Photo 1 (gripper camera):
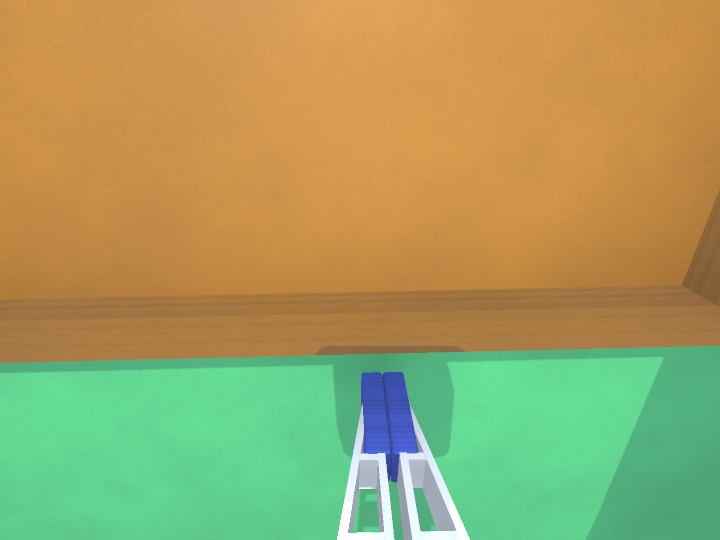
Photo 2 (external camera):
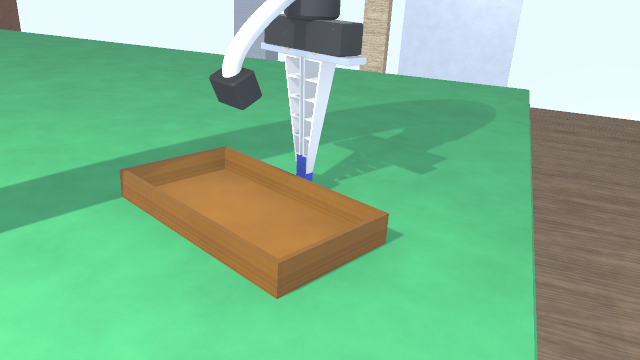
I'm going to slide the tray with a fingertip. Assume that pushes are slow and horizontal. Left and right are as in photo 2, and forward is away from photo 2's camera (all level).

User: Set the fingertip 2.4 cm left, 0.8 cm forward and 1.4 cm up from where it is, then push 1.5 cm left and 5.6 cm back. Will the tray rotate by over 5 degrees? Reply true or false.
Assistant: false
